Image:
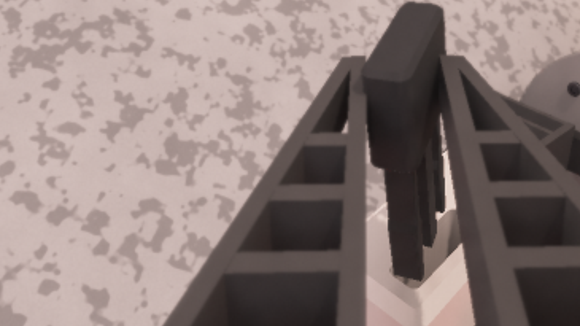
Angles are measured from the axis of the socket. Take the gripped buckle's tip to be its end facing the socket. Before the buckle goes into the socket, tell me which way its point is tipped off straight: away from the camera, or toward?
Away

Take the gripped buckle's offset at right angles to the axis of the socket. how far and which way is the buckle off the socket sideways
2.8 mm left

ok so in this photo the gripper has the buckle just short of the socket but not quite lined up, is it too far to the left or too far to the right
too far to the left

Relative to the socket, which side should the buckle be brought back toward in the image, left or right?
Right

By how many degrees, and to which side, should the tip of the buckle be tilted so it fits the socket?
4° to the left

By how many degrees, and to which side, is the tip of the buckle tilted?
4° to the right

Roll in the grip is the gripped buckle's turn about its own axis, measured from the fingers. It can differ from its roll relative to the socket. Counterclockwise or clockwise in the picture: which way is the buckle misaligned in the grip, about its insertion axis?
clockwise

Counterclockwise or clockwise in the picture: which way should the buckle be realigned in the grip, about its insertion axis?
counterclockwise

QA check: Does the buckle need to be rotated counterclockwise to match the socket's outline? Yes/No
No

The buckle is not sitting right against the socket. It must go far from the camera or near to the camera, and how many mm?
Far from the camera, by 1.2 mm.

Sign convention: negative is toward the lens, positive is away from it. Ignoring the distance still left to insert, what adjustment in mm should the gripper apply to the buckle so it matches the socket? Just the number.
1.2

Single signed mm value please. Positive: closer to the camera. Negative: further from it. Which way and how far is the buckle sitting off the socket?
1.2
